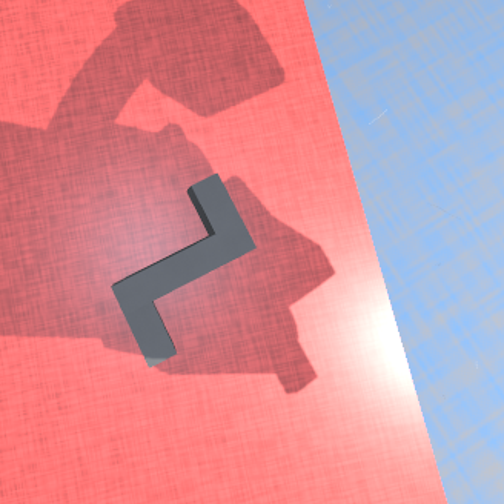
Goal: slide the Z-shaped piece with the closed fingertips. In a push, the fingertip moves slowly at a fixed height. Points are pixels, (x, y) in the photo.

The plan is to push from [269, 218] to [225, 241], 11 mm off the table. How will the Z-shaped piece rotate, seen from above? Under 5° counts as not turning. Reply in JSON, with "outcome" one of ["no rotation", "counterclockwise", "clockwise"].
{"outcome": "no rotation"}
